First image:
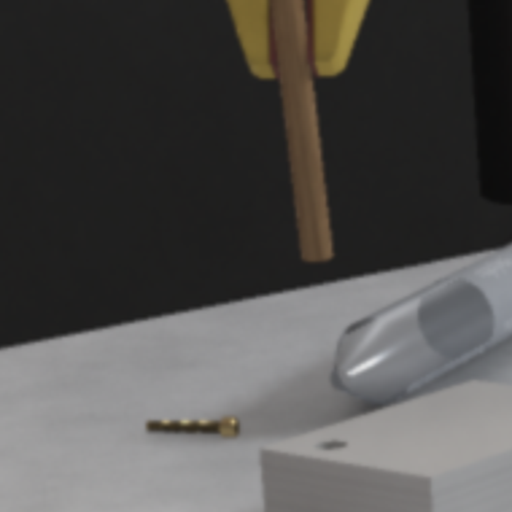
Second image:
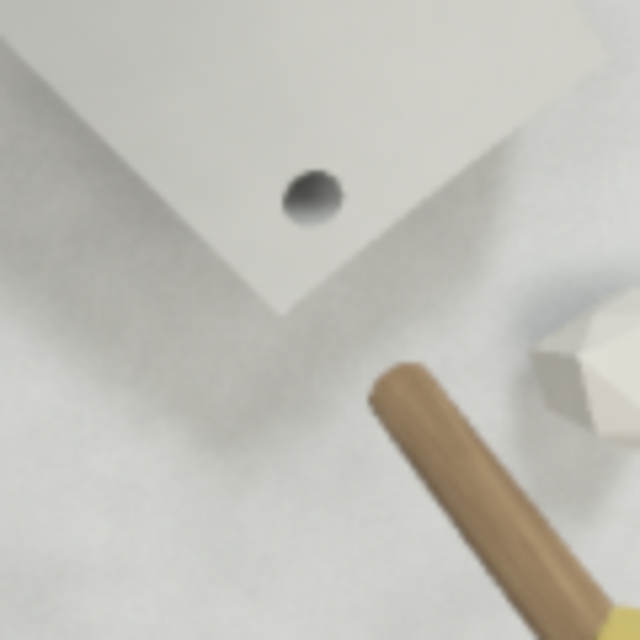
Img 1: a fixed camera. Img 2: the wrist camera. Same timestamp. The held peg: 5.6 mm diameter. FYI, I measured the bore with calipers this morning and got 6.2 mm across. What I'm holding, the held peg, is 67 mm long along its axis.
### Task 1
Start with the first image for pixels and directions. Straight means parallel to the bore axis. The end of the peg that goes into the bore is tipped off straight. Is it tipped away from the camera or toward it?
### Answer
away
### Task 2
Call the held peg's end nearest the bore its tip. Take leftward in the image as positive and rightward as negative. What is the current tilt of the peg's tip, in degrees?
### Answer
-2°
